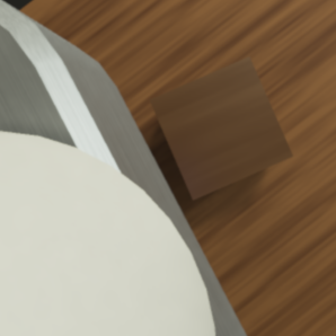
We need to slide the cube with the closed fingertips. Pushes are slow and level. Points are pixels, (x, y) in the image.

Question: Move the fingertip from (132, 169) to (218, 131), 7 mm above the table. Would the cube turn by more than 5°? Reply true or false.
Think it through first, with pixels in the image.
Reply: In the image, it goes mostly right.
The center of mass is at (221, 129).
The push's line passes through the center of mass.
Pushing right, through the center of mass, slides it with almost no turn.
Answer: false
